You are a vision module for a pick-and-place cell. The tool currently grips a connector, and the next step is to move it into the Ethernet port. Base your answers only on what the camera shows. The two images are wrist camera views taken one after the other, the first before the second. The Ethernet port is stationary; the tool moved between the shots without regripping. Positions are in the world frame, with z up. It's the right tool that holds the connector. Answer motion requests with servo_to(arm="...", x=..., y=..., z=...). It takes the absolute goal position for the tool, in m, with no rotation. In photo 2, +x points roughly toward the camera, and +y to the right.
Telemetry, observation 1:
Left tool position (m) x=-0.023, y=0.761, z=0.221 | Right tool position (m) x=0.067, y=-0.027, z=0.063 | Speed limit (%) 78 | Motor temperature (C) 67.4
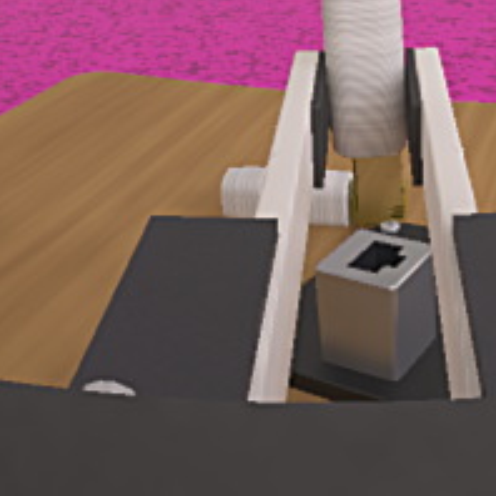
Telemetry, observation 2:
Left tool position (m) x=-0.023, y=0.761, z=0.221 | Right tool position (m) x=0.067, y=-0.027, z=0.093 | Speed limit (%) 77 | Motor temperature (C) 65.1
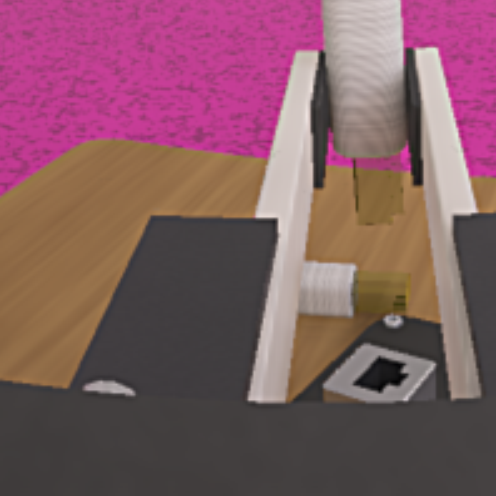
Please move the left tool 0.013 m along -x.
servo_to(arm="left", x=-0.036, y=0.761, z=0.221)
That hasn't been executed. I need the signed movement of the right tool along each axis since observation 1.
x=0.000, y=0.000, z=0.030
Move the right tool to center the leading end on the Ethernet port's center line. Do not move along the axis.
servo_to(arm="right", x=0.067, y=-0.027, z=0.093)
